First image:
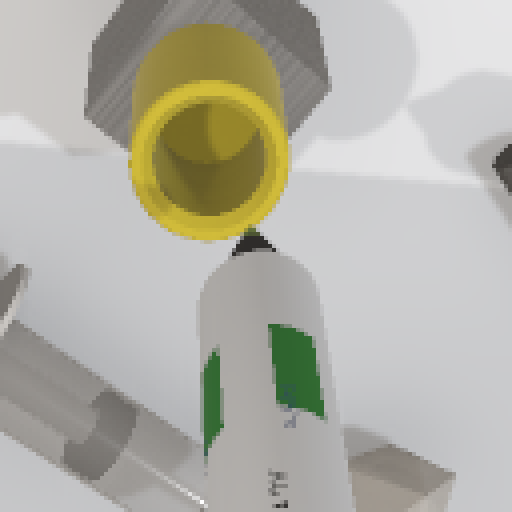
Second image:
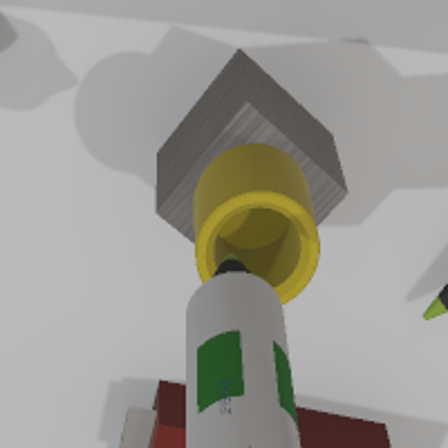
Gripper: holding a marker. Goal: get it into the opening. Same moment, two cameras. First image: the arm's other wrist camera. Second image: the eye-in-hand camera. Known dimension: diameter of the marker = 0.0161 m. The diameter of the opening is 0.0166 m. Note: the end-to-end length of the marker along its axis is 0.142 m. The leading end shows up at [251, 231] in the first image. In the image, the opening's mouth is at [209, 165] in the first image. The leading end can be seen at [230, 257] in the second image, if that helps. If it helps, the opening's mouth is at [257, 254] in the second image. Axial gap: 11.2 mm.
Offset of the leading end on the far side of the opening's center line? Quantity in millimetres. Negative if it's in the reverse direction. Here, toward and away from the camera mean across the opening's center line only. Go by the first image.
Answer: 5
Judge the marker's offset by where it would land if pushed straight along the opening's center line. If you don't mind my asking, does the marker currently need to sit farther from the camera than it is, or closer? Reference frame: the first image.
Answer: closer
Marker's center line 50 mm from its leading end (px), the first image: [271, 426]
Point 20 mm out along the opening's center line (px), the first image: [212, 227]
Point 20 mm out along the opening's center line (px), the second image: [263, 306]
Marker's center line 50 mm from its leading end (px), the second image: [240, 411]
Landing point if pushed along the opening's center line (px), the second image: [228, 230]
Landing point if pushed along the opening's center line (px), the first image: [248, 197]
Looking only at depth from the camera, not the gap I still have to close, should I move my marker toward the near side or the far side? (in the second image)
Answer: Toward the far side.
